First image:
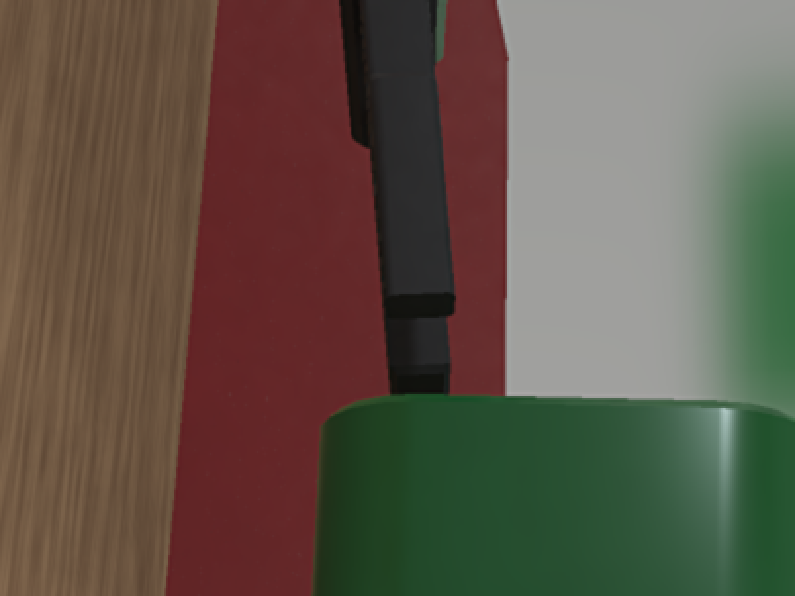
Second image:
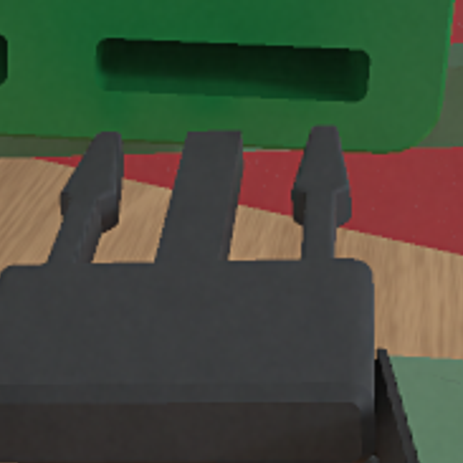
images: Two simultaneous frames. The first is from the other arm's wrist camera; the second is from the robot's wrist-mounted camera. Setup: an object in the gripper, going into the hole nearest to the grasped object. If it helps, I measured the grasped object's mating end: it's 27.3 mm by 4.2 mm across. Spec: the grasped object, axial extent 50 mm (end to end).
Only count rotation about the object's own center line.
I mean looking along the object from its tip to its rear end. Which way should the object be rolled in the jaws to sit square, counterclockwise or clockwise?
Counterclockwise
